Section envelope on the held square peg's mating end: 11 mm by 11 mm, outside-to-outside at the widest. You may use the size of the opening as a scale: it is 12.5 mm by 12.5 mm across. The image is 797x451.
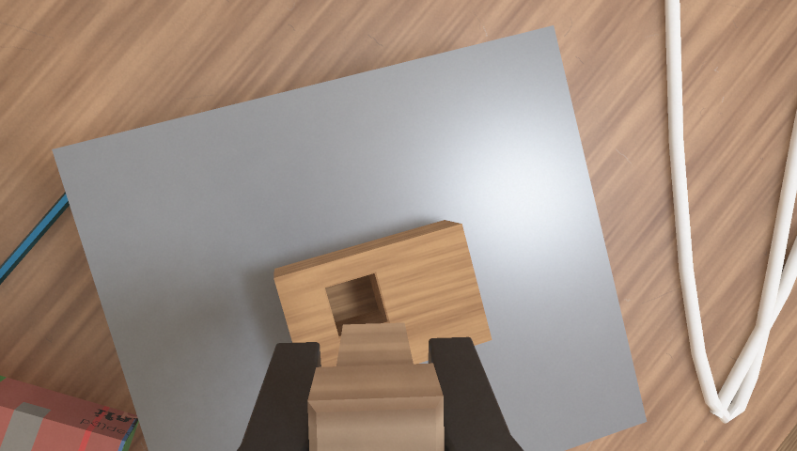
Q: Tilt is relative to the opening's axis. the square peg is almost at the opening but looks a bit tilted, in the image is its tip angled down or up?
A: its tip is angled up.
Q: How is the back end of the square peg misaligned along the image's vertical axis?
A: Tilted down
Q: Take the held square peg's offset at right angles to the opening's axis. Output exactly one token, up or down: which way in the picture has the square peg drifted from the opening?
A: down
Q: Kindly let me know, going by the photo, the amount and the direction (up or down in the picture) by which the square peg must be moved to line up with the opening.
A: Up, 0.8 mm
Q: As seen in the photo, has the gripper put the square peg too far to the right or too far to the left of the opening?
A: It has put it too far to the left.
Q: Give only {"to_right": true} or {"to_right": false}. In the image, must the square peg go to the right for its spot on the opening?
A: {"to_right": true}
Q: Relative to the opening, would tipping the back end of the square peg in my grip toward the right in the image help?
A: Yes
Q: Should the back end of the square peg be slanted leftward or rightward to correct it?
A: It should be slanted rightward.
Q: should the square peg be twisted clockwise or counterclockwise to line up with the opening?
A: counterclockwise
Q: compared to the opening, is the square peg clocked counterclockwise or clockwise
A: clockwise
